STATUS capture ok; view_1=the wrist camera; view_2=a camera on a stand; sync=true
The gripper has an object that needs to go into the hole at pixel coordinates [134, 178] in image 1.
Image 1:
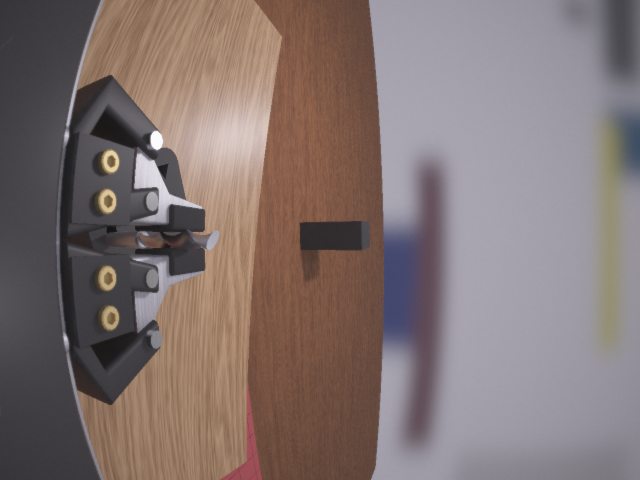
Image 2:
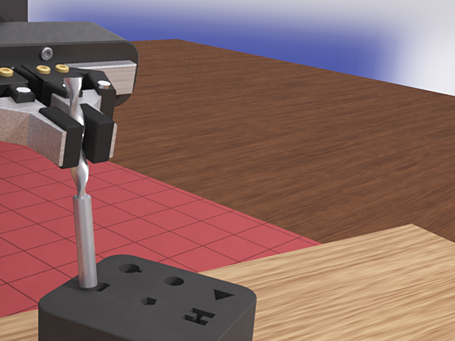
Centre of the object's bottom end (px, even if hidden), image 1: (110, 239)
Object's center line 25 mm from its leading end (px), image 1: (134, 239)
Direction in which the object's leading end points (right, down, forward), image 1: [-0.85, 0.00, 0.52]
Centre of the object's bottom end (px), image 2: (88, 286)
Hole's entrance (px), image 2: (173, 281)
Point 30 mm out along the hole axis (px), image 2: (179, 204)
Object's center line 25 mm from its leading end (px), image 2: (83, 217)
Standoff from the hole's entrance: 0.8 mm
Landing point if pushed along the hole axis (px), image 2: (88, 288)
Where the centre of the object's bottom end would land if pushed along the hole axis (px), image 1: (110, 239)

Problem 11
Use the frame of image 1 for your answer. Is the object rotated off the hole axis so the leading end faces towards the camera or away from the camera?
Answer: Away

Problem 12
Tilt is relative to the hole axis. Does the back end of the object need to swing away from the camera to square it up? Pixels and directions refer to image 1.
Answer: Yes

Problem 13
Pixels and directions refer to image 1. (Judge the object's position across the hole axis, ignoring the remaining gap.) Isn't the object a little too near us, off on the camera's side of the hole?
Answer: Yes

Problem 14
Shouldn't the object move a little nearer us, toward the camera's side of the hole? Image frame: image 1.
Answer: No

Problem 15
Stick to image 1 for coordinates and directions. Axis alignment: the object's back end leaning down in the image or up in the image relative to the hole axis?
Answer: Up

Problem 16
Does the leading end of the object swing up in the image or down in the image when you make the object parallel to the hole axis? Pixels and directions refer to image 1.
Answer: Up
